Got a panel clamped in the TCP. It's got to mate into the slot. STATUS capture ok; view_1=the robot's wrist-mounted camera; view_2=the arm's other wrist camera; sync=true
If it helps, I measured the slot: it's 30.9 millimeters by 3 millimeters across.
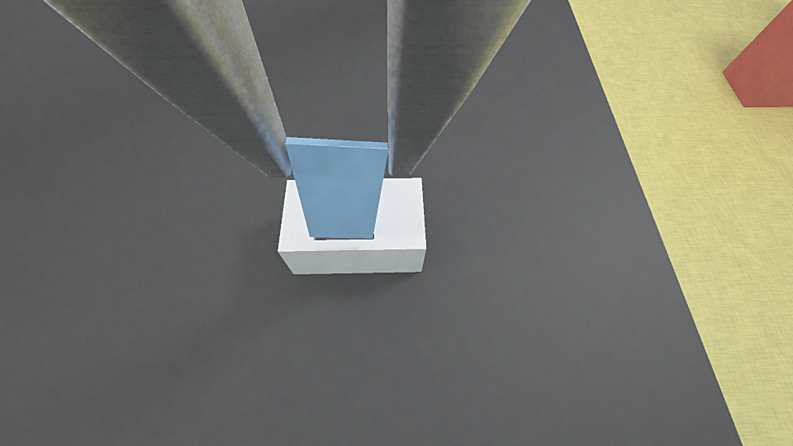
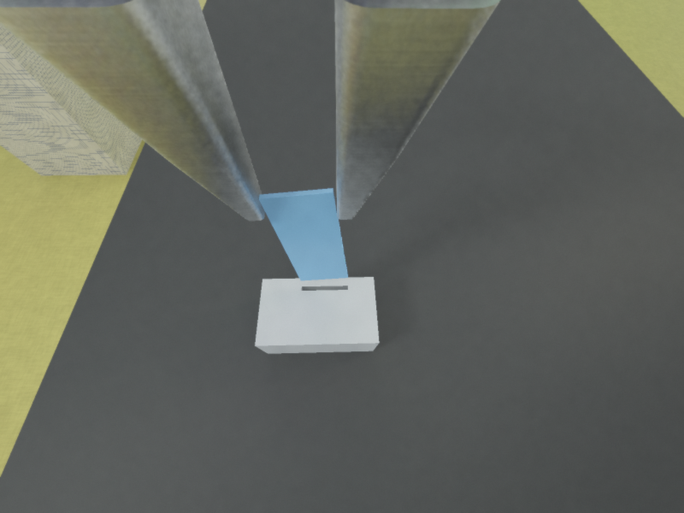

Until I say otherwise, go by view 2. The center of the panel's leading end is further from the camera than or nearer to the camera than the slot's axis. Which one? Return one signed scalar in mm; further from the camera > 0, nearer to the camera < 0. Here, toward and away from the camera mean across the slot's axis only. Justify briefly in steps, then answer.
View 2: bottom at [324, 277], slot at [324, 288]
View 1: bottom at [341, 235], slot at [344, 237]
Let g be the gap along the axis, d the offset away from view 2's camera, and s the offset to the right in view 2
s ≈ 0.5 mm
In view 2 it looks 6.6 mm out along the axis: 0.35 g + 0.94 d = 6.6
In view 1 it looks 1.0 mm out along the axis: 0.44 g - 0.89 d + 0.14 s = 1.0
Solving: g = 9.3 mm, d = 3.6 mm
Answer: 3.6
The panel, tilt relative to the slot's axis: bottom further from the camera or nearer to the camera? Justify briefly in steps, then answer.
If it were straight, the panel would be seen about 23° from end-on
It's seen about 28° from end-on
Its back end leans 28 - 23 = 5° further from the camera, so its bottom points nearer to the camera
Answer: Nearer
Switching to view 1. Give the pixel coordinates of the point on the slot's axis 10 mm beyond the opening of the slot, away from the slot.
[341, 228]
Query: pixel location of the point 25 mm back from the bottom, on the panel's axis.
[340, 214]
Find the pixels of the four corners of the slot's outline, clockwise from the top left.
[314, 235], [374, 234], [374, 239], [313, 240]
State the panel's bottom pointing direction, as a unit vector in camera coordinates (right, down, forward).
[-0.12, 0.39, 0.91]
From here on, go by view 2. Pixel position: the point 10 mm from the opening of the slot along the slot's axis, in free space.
[324, 282]
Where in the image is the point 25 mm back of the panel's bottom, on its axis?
[317, 258]
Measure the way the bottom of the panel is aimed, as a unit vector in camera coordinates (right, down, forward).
[0.10, 0.51, 0.85]
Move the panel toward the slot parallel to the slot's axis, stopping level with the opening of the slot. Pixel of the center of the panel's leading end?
[324, 283]
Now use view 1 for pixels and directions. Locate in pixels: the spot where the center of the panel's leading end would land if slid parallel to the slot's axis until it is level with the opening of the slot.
[343, 243]
